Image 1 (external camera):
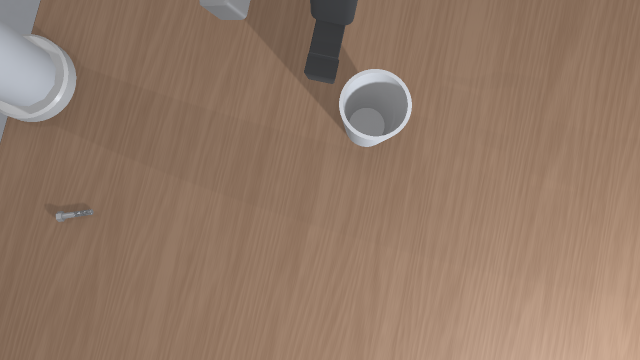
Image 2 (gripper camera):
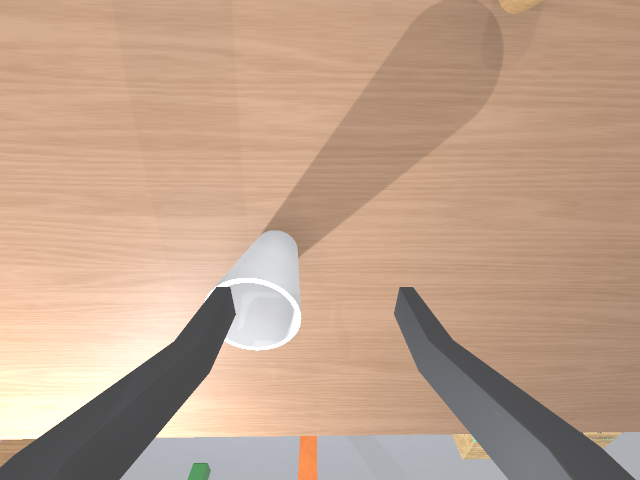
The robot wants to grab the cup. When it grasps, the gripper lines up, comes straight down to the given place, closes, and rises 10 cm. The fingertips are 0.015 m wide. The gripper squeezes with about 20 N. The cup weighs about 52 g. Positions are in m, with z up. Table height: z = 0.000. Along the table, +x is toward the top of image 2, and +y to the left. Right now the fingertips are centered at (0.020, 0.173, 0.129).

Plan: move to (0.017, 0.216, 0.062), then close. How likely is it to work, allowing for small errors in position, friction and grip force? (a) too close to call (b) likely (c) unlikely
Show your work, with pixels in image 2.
Open fingertips: (205, 239) and (303, 239)
Their height above the table: 0.062 m
Way in: clear.
Between the pads: nothing. They close 0.002 m to the side of it.
Answer: c

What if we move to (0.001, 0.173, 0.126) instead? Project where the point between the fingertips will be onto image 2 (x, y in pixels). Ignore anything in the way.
(315, 327)

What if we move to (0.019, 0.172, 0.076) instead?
(317, 246)

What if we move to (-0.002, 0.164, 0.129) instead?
(336, 338)

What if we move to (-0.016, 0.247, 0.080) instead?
(209, 294)
